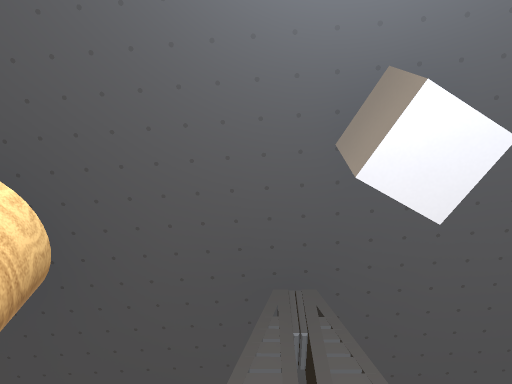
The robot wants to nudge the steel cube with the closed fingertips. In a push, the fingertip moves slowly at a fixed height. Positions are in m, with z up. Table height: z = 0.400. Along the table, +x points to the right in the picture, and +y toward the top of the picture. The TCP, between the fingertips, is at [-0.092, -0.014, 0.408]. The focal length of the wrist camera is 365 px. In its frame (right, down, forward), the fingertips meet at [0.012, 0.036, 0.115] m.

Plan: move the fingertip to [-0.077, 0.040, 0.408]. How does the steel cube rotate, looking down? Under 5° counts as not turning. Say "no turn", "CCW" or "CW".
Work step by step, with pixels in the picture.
The push goes from [294, 306] to [362, 141].
In the picture, it goes mostly up.
The center of mass is at [413, 141]. Projected to the push's height, it's at [407, 137].
The push's line passes left of the center of mass.
Pushing up, left of the center of mass, turns it clockwise.
Answer: CW
